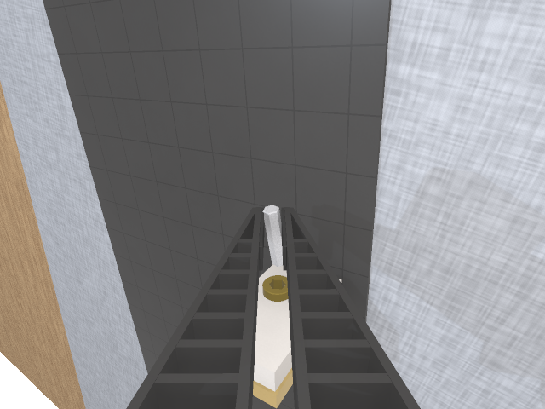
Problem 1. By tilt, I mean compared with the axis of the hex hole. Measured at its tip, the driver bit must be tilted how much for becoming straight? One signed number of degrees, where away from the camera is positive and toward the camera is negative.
-6°
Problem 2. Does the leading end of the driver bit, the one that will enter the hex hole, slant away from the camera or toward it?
away
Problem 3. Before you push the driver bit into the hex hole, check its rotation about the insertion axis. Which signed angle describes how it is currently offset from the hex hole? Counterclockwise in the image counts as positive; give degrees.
+18°
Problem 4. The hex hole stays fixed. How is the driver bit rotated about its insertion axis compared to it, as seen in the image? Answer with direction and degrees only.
counterclockwise 18 degrees
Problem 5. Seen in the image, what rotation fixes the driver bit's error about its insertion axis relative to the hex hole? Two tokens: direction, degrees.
clockwise 18
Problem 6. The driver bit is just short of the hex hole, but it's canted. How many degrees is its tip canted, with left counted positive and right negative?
-6°
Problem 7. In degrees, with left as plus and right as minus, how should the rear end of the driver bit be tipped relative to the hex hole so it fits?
-6°
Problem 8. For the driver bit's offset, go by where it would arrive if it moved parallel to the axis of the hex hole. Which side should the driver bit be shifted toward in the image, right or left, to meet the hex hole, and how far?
Left, 1.2 mm
